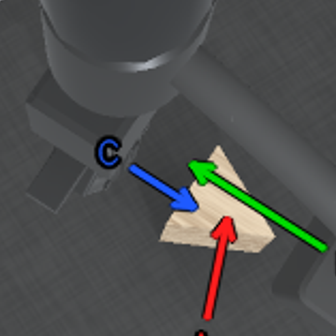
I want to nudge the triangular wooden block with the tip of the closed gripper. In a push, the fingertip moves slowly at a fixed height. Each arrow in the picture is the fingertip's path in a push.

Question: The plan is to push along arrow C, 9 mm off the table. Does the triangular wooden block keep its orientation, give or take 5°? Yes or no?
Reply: Yes
